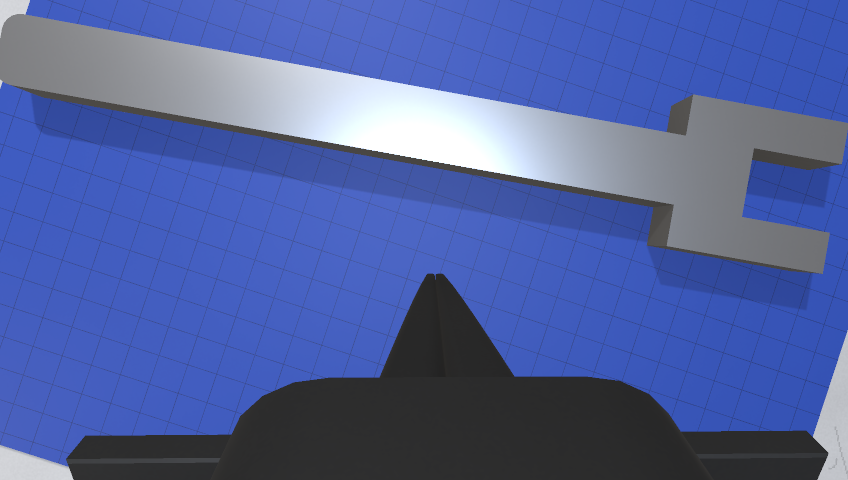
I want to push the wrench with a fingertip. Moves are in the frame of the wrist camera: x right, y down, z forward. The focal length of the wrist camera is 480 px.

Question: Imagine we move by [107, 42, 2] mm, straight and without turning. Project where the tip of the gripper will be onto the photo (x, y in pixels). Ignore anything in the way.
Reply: [772, 409]

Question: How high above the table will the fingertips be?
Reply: 8 mm

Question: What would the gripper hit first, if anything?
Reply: Nothing

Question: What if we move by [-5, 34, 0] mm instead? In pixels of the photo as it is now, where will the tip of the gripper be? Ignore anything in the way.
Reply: [420, 388]

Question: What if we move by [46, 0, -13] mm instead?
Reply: [596, 282]
